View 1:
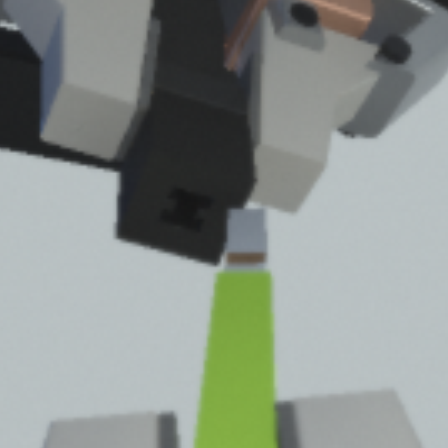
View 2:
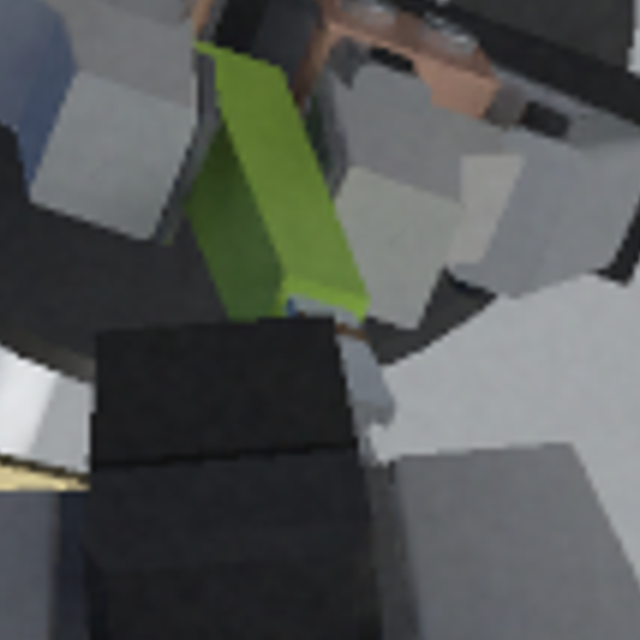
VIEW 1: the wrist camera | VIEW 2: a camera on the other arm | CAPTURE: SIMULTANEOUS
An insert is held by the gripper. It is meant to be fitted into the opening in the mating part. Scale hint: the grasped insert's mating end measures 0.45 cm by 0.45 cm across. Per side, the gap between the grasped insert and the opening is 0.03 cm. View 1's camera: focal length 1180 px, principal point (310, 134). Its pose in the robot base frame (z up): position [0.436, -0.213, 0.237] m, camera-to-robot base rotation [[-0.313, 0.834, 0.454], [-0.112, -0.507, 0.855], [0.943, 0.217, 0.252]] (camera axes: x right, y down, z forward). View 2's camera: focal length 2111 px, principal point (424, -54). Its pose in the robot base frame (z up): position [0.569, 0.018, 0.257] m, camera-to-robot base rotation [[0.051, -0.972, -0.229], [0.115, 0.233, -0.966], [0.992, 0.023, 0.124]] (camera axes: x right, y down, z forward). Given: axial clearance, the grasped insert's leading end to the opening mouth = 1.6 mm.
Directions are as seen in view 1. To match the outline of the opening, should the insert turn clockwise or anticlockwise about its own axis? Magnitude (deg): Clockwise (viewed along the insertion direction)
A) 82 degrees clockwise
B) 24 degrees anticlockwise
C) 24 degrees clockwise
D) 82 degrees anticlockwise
C

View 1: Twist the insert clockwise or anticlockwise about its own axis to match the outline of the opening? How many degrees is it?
24 degrees clockwise

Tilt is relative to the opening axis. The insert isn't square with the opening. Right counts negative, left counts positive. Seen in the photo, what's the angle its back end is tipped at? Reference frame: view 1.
5°

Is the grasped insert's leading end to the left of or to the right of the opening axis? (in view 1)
right

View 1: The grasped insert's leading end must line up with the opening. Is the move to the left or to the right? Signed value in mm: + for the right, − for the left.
-7

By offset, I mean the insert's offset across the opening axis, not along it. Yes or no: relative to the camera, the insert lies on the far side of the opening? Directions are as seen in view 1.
Yes

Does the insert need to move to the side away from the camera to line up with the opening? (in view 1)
No

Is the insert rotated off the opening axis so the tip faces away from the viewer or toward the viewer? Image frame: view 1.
away

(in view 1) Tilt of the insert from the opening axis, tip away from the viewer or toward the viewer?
away
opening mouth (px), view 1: (185, 210)
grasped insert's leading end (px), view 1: (248, 223)
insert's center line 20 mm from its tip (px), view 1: (243, 325)
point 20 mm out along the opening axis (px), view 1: (188, 316)
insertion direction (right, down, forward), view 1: [-0.11, -0.51, 0.86]
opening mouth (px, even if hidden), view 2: (222, 429)
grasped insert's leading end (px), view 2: (349, 433)
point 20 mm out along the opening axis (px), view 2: (214, 292)
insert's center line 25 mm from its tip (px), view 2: (286, 274)
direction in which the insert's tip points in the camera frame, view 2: [0.21, 0.22, -0.95]
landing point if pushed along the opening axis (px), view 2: (352, 445)
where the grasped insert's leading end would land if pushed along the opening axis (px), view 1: (247, 215)

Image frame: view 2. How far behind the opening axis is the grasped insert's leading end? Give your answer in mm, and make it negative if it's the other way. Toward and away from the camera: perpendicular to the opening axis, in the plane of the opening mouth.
2

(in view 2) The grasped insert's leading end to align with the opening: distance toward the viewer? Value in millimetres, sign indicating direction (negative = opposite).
2

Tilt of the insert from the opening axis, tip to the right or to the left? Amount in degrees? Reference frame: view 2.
5 degrees right

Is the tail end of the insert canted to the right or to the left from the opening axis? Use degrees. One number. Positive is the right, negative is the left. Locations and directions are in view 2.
-5
